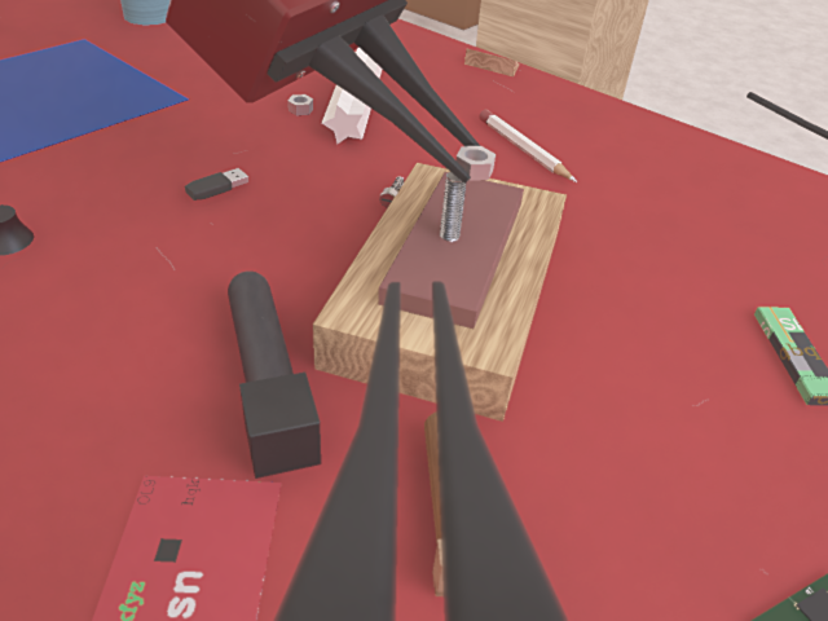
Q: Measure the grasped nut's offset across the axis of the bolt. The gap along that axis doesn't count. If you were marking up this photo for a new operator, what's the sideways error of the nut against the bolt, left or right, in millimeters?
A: Right, 7 mm
